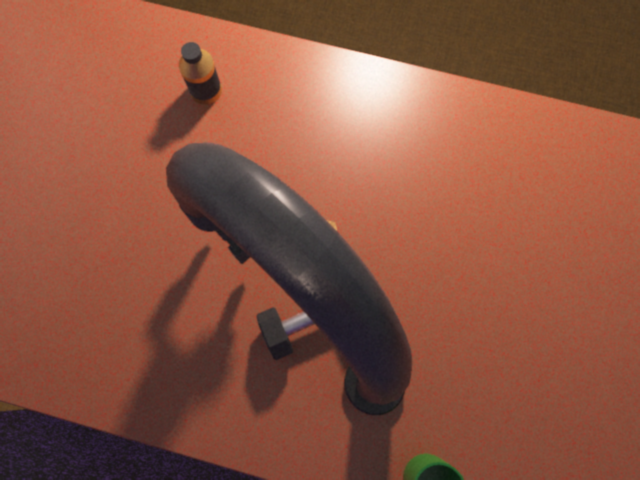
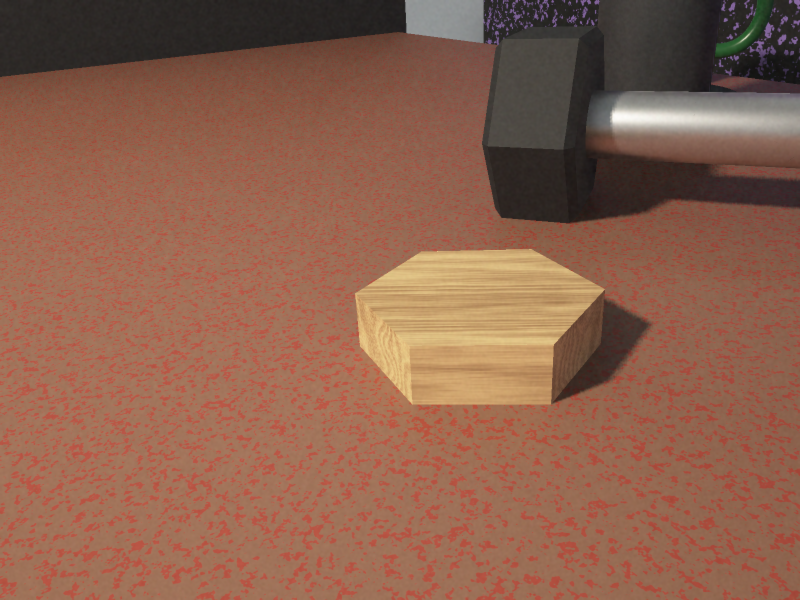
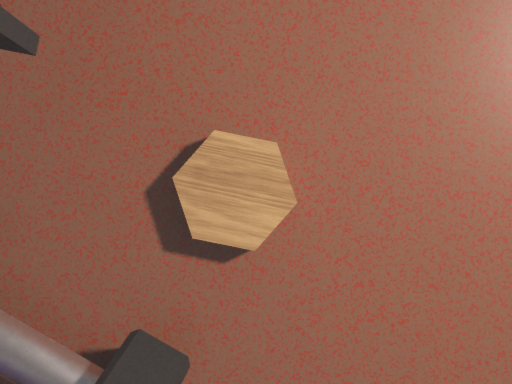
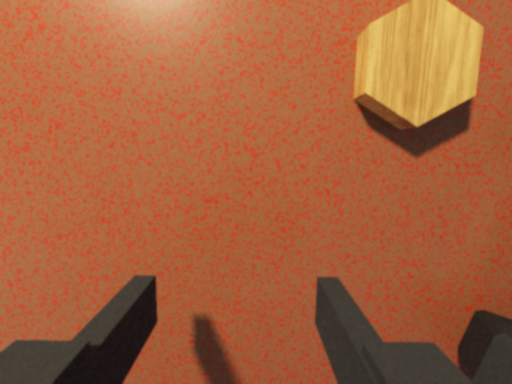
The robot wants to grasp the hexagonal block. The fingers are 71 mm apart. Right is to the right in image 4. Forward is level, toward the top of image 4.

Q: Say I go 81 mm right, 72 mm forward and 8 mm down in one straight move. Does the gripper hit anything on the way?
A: No
